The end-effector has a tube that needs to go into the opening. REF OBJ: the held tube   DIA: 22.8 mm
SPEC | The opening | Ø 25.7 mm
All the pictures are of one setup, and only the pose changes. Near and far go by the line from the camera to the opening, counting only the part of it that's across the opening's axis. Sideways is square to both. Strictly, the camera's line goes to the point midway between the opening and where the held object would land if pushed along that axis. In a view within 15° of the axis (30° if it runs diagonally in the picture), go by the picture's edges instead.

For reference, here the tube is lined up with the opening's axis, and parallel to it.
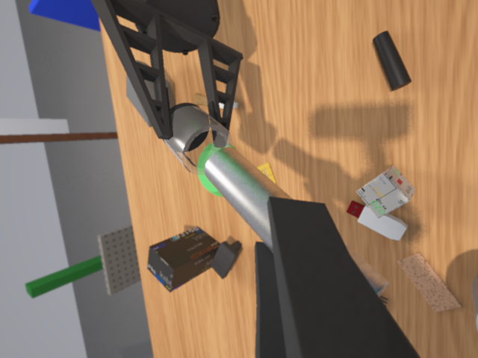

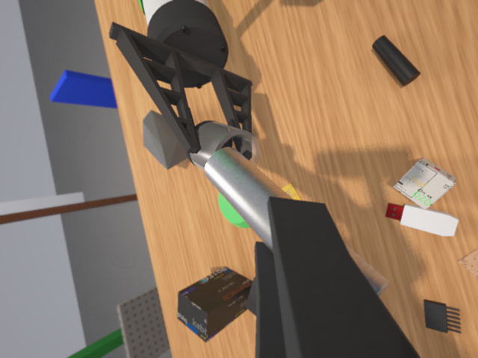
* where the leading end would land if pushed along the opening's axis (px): [219, 163]
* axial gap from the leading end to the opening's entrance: 3.2 mm

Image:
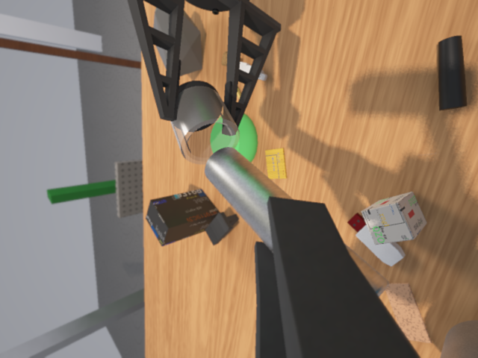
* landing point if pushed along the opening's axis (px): [216, 152]
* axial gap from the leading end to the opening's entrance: 10.4 mm

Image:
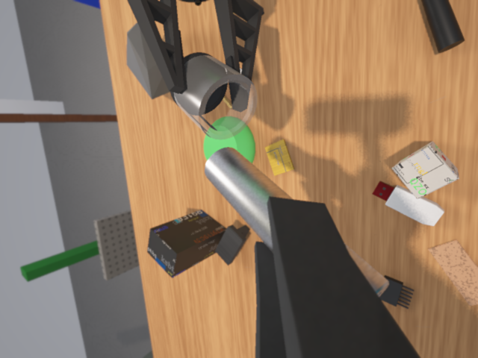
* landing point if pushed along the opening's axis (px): [219, 161]
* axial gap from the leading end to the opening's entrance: 3.5 mm

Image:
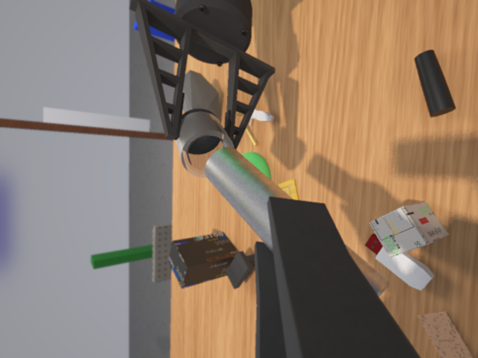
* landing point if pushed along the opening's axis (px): [214, 147]
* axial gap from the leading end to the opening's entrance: 19.9 mm

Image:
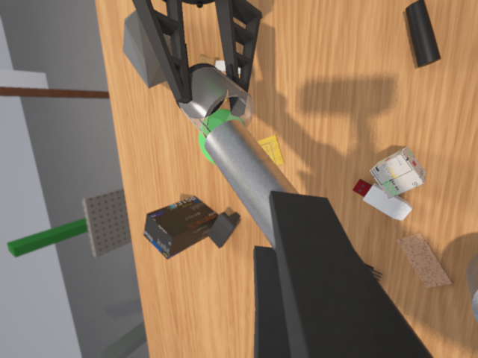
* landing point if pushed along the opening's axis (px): [210, 122]
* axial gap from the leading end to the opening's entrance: 13.8 mm

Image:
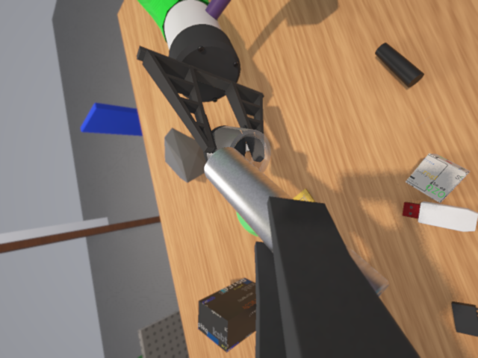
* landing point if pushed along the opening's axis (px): [214, 161]
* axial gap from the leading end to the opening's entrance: 10.2 mm

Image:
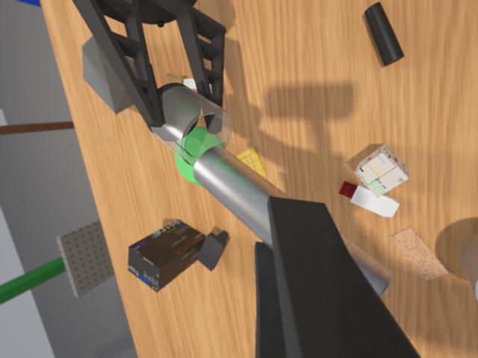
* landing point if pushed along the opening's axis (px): [203, 158]
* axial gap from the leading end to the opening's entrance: 6.4 mm
